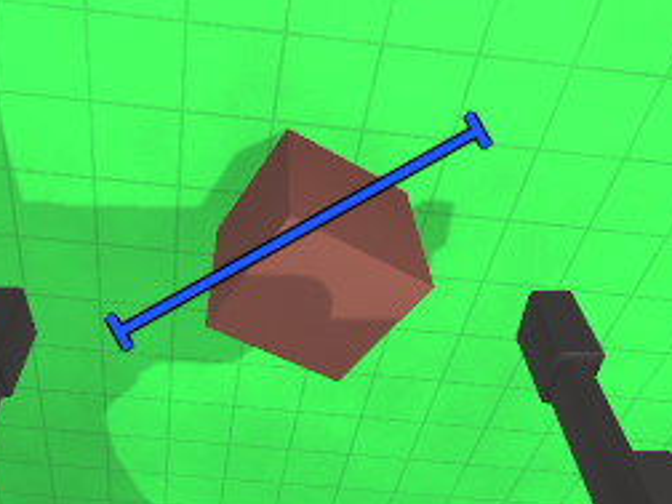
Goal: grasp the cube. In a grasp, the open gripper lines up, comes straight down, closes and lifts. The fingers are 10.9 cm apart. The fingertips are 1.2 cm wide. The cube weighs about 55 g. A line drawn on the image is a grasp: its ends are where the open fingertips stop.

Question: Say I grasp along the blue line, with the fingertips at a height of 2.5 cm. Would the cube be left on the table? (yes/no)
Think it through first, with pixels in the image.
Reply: Open fingertips: [119, 332] and [477, 130]
Way in: clear.
The fingers overlap it by 1.4 cm from their tips.
Width at the pads: 4.4 cm
Once gripped, the pads press on it about 10° from head-on.
Weight: about 55 g
Center of mass: [312, 254], 1.3 cm horizontally from the middle of where it's gripped
The pads can hold that.
Answer: no
